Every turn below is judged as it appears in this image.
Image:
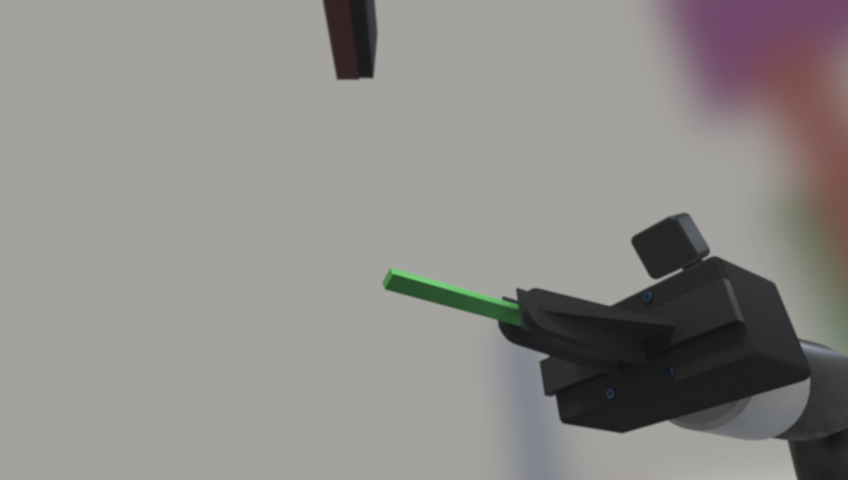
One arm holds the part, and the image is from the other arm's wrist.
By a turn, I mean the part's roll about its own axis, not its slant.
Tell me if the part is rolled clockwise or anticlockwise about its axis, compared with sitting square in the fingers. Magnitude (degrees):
30 degrees anticlockwise
